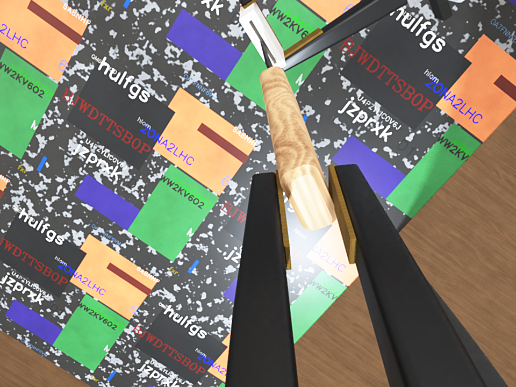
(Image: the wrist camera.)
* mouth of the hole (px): (263, 43)
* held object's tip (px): (269, 59)
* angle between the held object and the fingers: 3°
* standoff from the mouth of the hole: 9 mm
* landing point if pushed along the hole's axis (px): (269, 54)
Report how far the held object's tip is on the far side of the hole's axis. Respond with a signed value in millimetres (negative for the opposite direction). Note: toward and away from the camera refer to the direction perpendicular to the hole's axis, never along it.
7
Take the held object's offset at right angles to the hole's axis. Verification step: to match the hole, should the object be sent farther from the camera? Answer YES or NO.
NO
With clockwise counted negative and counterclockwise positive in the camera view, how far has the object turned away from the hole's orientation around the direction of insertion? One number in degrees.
-7°
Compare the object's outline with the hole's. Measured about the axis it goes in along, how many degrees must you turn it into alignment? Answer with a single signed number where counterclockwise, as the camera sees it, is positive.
+7 degrees
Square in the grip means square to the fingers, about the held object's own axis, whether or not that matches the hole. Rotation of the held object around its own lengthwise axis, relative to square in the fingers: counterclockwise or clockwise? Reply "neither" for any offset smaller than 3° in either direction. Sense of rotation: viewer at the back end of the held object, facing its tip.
counterclockwise
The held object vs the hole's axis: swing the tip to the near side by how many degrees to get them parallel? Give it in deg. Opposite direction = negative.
1
